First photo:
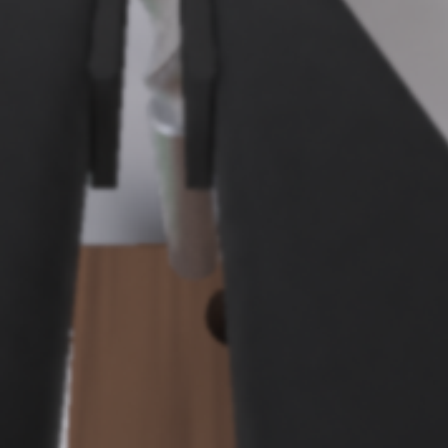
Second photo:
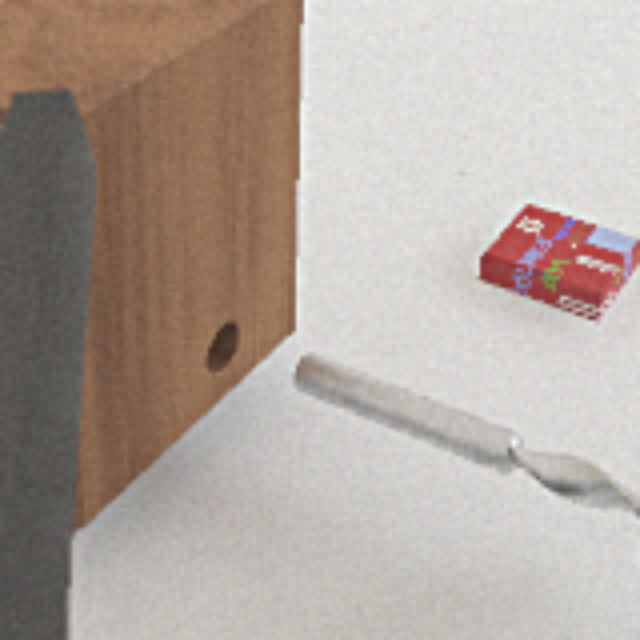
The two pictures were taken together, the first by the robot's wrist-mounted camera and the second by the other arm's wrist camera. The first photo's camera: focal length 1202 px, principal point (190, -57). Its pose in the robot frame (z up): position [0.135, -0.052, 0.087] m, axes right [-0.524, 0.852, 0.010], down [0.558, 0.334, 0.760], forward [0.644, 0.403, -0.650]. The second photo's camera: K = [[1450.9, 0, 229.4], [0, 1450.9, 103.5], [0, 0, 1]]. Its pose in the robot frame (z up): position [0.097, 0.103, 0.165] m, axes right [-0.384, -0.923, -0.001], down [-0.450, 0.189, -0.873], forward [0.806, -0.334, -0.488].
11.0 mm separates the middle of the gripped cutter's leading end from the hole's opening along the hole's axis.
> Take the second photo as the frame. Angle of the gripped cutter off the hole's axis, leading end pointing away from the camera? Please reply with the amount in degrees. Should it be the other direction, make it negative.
-2
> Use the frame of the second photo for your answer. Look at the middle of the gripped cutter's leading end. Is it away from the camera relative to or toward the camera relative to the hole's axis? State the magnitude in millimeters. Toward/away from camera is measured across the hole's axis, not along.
away, 6.1 mm
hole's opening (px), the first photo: (238, 315)
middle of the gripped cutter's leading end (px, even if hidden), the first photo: (195, 258)
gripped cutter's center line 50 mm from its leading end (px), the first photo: (166, 25)
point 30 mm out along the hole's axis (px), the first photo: (244, 206)
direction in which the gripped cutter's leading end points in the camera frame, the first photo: [0.06, 0.65, 0.76]
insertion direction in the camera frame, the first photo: [0.01, 0.65, 0.76]
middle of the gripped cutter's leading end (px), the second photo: (302, 370)
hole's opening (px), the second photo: (223, 349)
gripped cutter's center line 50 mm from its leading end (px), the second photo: (610, 493)
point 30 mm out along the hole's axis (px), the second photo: (390, 424)
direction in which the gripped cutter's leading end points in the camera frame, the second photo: [-0.84, -0.26, 0.47]
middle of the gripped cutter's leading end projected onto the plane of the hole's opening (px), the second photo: (244, 344)
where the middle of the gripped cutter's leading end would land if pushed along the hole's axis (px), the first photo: (195, 295)
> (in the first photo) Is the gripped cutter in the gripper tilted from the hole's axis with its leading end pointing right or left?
right
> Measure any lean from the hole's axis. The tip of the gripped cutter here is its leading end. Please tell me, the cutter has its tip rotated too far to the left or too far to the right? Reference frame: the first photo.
Too far to the right.
